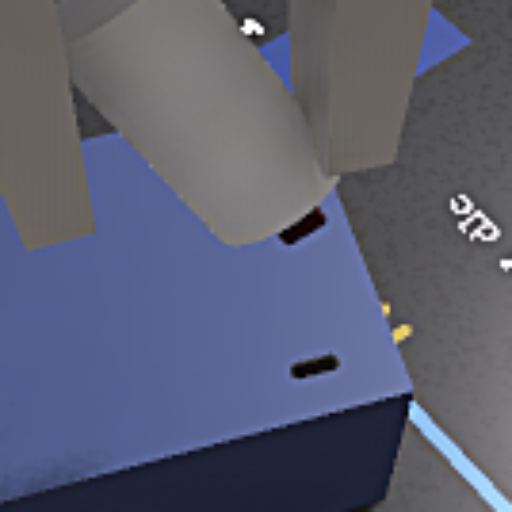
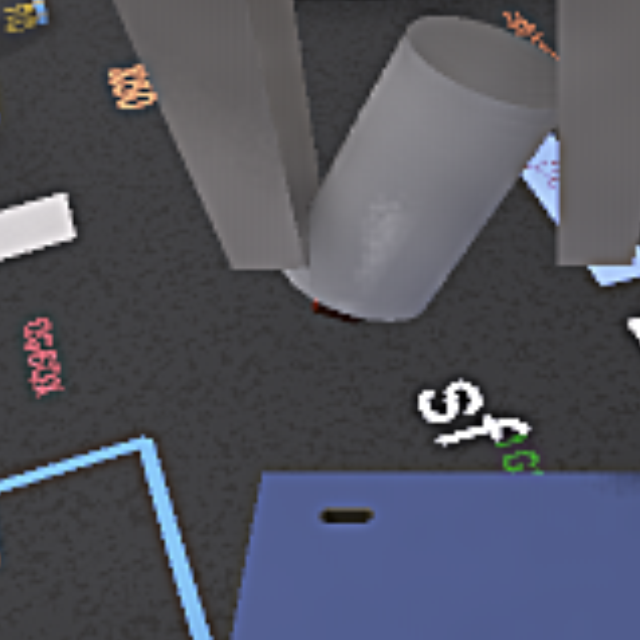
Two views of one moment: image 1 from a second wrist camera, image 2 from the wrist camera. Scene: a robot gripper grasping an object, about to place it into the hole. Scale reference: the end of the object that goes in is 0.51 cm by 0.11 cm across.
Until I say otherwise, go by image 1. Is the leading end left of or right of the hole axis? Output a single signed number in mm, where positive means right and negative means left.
-2.3

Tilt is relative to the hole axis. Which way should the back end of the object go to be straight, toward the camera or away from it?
Toward the camera, by 2.2°.
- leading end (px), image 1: (306, 231)
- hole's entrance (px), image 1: (314, 366)
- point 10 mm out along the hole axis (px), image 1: (319, 326)
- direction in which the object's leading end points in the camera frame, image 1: [0.45, 0.41, 0.79]
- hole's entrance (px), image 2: (346, 515)
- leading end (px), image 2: (335, 314)
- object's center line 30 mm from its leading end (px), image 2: (458, 116)
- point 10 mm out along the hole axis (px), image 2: (336, 452)
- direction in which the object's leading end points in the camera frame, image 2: [-0.45, 0.40, 0.80]
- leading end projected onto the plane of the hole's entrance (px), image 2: (365, 519)
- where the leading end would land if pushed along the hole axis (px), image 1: (295, 366)
